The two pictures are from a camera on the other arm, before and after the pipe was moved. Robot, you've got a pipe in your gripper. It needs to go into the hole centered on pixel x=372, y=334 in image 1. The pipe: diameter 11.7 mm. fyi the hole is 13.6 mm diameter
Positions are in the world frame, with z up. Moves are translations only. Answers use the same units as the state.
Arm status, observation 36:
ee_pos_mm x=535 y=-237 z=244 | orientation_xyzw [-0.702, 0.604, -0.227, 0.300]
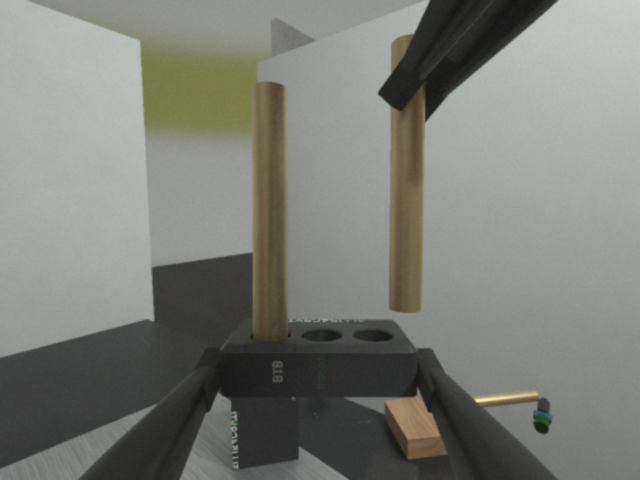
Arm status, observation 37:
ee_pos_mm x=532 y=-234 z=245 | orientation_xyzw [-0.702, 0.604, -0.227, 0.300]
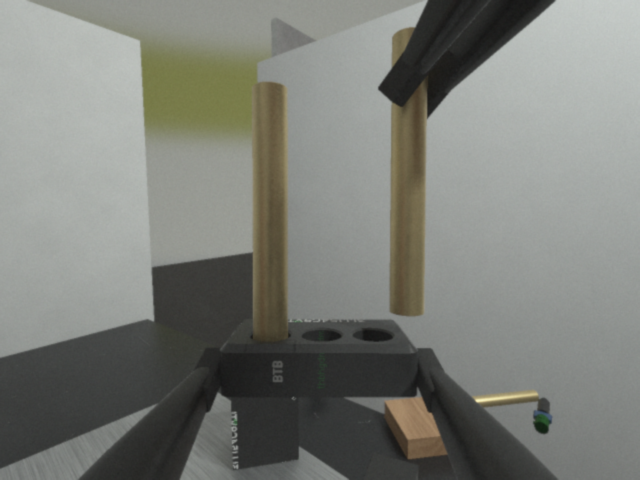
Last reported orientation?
[-0.702, 0.604, -0.227, 0.300]
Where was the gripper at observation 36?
x=535 y=-237 z=244
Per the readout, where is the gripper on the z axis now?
245
